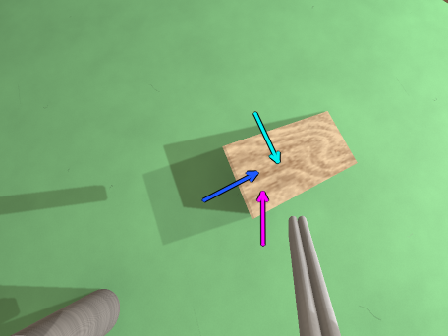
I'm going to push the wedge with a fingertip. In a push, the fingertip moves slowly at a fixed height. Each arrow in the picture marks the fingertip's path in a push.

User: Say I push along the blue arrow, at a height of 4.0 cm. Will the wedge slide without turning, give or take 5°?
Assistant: Yes.

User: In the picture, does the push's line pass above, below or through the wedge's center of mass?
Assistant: Through it

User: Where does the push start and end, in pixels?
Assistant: From [204, 200] to [256, 173]
